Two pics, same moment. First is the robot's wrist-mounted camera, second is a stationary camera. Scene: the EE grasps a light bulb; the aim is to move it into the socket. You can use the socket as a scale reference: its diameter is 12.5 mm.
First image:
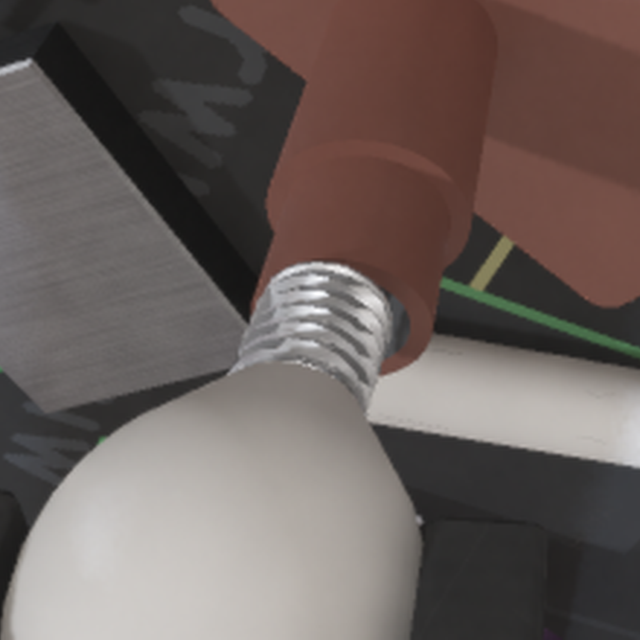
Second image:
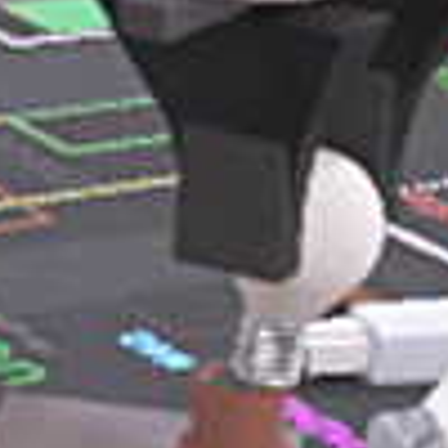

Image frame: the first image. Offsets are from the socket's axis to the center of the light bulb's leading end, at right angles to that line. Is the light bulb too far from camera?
No
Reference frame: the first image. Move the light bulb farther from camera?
Yes
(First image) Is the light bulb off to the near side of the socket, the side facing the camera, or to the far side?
near
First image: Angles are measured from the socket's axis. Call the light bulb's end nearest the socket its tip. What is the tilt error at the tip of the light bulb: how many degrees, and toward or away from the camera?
6° away from the camera
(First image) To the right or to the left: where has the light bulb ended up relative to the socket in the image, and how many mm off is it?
To the left, 1 mm
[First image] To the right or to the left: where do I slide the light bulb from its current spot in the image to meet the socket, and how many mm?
To the right, 1 mm
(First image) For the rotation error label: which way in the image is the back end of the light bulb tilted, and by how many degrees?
Left, 3°
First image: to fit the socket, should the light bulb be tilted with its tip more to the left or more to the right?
left
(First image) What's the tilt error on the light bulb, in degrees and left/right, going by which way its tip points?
3° right
